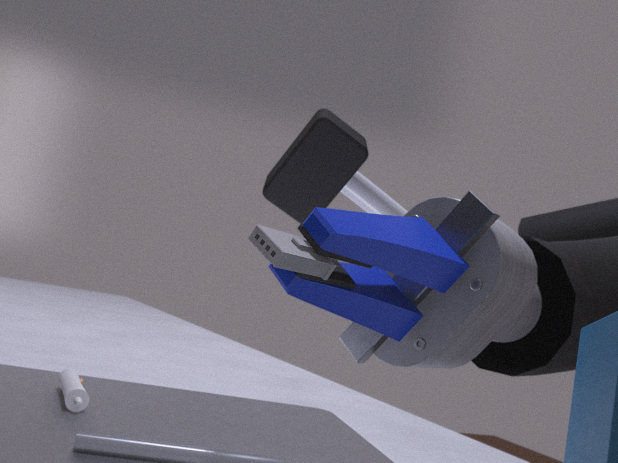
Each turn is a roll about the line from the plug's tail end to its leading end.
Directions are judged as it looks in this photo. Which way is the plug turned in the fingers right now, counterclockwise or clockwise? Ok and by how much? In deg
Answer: Counterclockwise, 7°
